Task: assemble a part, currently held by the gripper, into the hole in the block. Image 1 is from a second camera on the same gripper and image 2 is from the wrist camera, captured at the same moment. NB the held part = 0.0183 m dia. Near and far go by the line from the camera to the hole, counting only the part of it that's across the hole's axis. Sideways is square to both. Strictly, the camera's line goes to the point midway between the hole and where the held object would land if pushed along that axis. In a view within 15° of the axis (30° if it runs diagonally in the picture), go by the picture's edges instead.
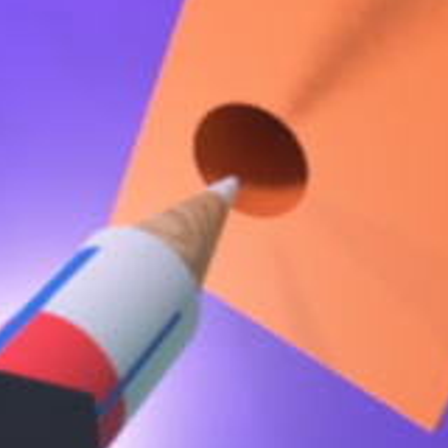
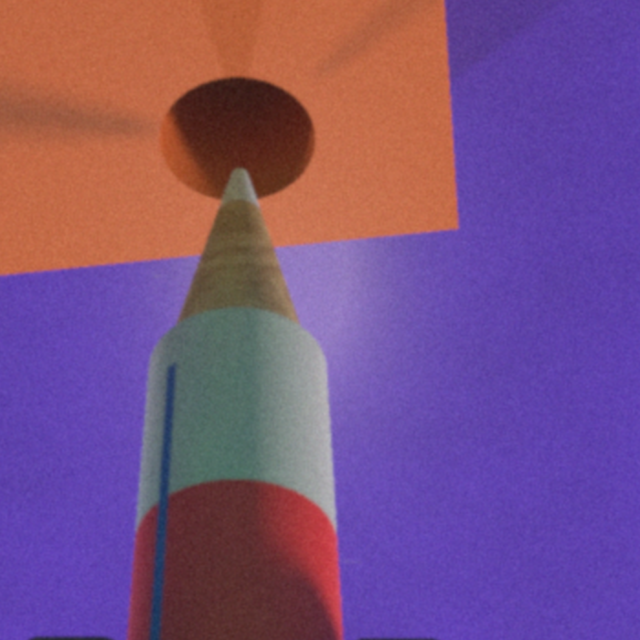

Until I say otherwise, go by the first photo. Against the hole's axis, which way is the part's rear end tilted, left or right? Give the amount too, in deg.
left, 0.1°

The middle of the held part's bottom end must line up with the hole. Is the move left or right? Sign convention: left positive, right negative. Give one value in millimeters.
0

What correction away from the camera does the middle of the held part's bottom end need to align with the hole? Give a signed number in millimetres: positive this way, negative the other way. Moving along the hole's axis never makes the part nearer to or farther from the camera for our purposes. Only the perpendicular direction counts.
0
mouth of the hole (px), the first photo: (249, 160)
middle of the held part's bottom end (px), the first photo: (232, 182)
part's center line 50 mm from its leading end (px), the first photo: (72, 364)
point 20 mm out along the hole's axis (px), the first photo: (197, 219)
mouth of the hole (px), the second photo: (237, 141)
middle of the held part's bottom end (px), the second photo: (239, 174)
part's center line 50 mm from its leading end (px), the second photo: (236, 512)
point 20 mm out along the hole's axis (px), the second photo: (236, 246)
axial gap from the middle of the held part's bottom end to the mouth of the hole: 7 mm
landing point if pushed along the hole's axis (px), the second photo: (239, 138)
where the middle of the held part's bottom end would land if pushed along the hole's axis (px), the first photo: (250, 163)

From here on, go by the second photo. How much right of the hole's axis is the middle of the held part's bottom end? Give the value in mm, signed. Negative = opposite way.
0

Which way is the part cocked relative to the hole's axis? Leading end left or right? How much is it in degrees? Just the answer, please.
right, 0.1°
